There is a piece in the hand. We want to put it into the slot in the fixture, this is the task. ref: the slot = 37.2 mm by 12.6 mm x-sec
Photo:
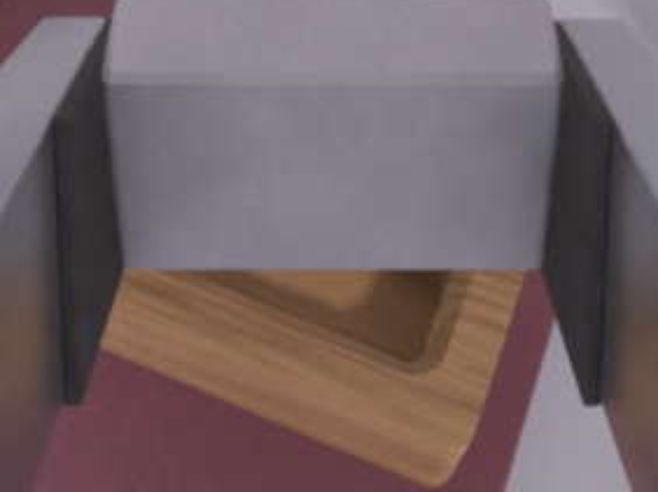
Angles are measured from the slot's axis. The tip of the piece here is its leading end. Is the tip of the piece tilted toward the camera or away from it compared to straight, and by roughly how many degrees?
Toward the camera, 17°
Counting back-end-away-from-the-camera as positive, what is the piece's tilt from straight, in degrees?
17 degrees
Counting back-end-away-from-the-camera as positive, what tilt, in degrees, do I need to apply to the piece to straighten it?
-17 degrees
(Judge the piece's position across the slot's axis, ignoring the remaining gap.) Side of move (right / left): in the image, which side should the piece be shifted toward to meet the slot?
Left
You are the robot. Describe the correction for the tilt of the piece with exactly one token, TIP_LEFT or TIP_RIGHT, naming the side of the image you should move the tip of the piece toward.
TIP_LEFT
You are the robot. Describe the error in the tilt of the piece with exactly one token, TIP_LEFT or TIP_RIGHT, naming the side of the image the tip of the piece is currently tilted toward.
TIP_RIGHT
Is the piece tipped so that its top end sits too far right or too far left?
left
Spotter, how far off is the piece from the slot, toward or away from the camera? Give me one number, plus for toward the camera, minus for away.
+4.3 mm
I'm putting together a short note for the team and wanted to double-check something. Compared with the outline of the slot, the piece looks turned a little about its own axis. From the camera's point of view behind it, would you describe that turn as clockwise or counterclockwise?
Counterclockwise
